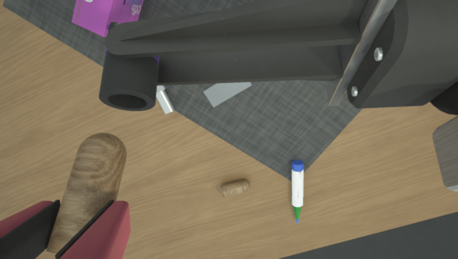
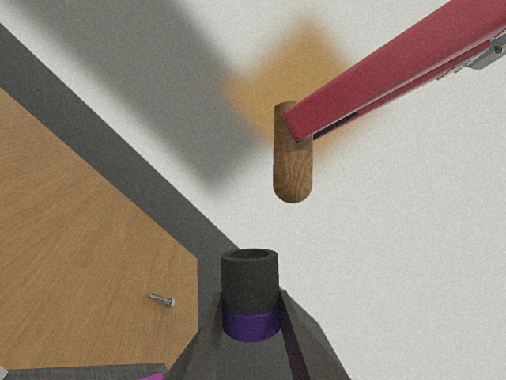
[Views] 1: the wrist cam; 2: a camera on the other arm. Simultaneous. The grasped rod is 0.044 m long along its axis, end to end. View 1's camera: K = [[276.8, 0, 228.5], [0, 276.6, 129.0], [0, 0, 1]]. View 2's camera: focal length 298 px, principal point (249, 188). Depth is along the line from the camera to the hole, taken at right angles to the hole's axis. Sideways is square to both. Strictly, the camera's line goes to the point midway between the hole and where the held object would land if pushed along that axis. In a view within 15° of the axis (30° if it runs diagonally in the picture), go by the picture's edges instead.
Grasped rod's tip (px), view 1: (108, 134)
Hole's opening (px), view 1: (127, 101)
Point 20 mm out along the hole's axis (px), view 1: (123, 140)
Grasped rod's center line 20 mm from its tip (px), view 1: (94, 183)
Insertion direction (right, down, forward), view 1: [0.00, -0.96, 0.30]
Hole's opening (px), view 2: (249, 253)
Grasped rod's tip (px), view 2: (292, 203)
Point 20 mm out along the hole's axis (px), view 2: (247, 210)
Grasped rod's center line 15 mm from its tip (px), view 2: (292, 170)
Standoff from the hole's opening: 22.8 mm
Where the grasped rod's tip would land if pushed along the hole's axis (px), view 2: (294, 254)
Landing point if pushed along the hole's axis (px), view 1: (115, 83)
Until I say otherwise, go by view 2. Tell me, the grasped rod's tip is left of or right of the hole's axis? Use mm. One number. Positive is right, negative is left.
20.3
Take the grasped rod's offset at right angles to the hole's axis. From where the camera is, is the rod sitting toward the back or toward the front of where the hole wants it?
front
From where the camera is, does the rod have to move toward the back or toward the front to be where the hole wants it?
back
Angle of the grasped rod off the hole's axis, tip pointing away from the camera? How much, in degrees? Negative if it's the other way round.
-6
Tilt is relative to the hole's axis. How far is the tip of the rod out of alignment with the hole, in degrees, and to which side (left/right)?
3 degrees, left
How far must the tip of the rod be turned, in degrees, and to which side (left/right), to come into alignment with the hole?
3 degrees, right
